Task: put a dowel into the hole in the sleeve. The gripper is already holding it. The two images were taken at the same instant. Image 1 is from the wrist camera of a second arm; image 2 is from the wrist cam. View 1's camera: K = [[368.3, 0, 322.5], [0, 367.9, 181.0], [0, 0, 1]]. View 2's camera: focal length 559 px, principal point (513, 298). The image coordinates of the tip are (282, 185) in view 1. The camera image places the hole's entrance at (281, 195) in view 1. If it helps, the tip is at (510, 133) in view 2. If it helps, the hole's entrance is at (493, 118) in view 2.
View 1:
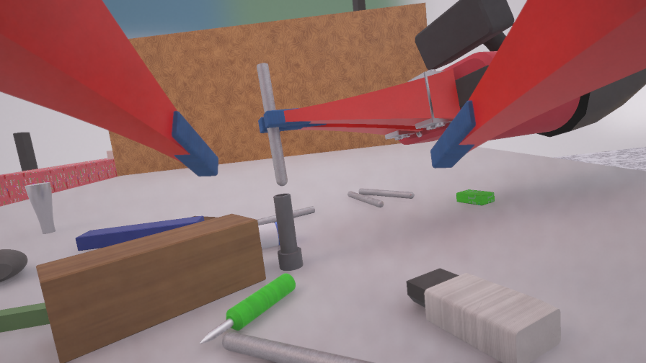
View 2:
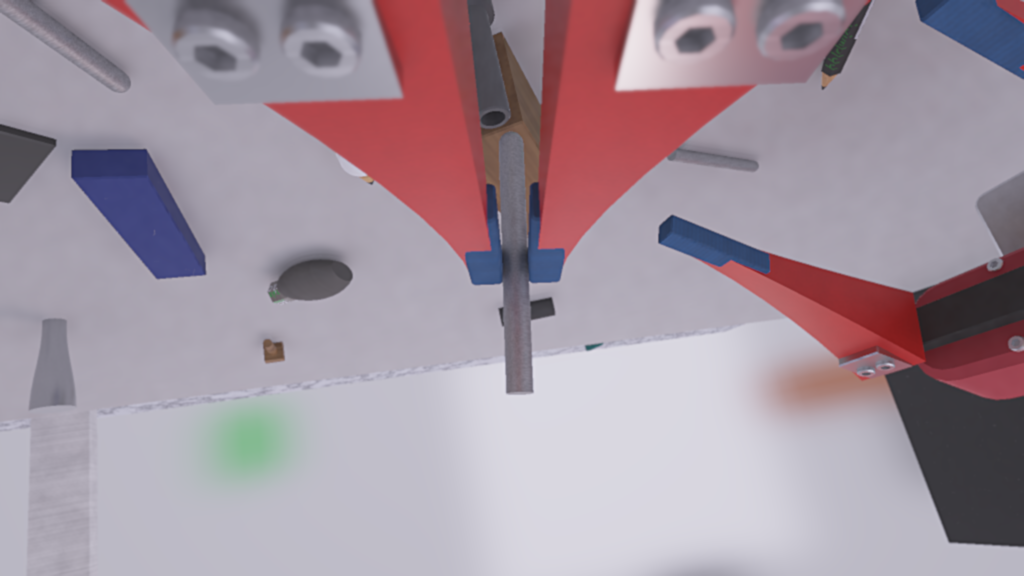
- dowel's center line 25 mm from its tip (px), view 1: (275, 141)
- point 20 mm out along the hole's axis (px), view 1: (277, 160)
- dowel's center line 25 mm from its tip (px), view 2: (513, 220)
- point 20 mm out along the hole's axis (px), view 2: (507, 185)
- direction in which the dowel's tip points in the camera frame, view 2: [-0.03, -0.96, 0.28]
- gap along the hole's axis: 6 mm
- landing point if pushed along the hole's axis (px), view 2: (506, 115)
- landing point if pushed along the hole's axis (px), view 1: (284, 195)

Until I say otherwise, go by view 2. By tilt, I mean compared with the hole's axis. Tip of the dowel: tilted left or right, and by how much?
Right by 9.6°

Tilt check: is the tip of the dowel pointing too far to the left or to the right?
right

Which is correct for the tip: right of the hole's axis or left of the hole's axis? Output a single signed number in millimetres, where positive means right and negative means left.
4

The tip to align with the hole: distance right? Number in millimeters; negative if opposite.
-4

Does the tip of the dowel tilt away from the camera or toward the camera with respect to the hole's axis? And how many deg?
1.5° away

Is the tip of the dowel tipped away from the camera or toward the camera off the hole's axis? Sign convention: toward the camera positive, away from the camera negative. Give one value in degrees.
-1.5
